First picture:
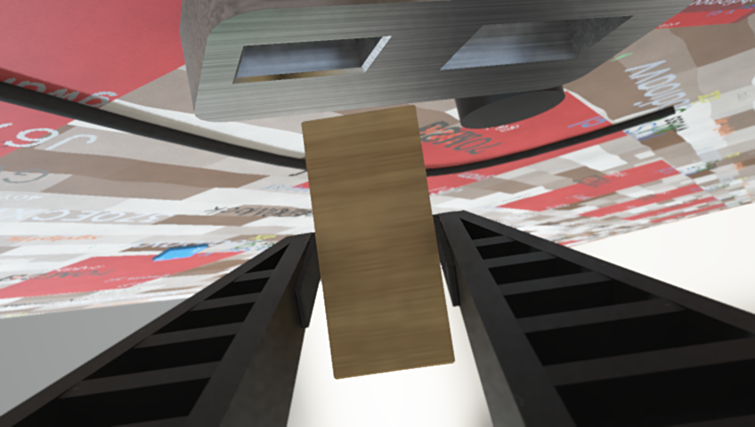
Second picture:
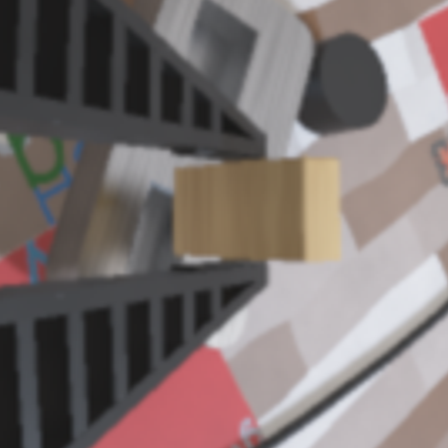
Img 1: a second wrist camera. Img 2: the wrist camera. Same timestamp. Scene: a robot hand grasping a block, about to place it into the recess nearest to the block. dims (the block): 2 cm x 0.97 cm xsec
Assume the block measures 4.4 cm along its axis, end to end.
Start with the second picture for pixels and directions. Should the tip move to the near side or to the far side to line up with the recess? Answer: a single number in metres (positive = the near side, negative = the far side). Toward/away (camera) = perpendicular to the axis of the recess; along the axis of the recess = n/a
0.000
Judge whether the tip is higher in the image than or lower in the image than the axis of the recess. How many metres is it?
0.007 m higher
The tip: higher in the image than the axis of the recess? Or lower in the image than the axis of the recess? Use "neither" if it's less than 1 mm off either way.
Higher
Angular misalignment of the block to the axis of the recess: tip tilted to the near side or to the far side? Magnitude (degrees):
1.4 degrees to the far side
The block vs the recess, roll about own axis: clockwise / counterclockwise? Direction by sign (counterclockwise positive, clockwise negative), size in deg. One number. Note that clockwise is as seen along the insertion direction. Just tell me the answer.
+21.9
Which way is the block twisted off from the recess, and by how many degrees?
Counterclockwise, 21.9°
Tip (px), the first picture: (360, 120)
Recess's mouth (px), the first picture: (309, 60)
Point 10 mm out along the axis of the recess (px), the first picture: (320, 111)
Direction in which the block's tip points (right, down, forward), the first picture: [-0.14, -0.98, 0.16]
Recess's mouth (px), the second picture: (163, 243)
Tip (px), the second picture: (190, 211)
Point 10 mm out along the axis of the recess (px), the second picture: (186, 241)
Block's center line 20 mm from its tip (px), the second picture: (244, 210)
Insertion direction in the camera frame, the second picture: [-0.73, 0.07, 0.68]
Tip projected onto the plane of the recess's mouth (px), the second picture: (158, 216)
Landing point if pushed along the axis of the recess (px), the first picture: (344, 50)
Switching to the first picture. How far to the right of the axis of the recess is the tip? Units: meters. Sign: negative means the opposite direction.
+0.007
